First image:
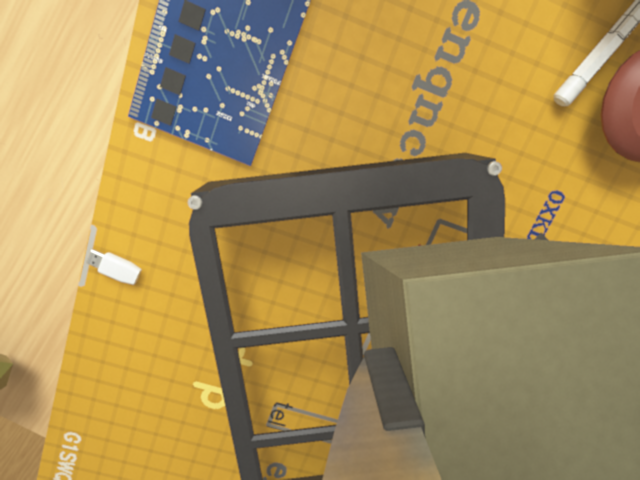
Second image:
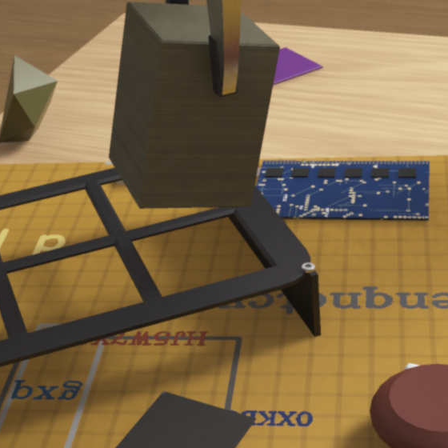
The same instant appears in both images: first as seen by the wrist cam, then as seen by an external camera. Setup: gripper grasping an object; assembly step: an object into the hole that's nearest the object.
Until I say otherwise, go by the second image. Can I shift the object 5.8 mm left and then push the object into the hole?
Not yet. That move goes the wrong way. Swing the object's rear end 14 degrees left and 4 degrees toward the camera, pivoting on its leading end. Shift the object 5.8 mm right. Then slide it straight in.
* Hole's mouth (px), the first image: (412, 262)
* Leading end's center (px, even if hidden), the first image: (435, 312)
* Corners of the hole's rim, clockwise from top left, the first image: (351, 213), (469, 200), (469, 307), (360, 320)
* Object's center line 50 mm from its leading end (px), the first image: (502, 361)
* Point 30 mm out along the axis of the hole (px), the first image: (435, 291)
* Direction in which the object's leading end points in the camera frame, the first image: [-0.01, -0.04, 1.00]
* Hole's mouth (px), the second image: (199, 250)
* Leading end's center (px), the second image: (177, 182)
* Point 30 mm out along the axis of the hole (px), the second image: (192, 190)
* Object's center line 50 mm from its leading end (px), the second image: (194, 69)
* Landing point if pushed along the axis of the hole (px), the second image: (186, 252)
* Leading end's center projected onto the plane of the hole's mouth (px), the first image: (410, 275)
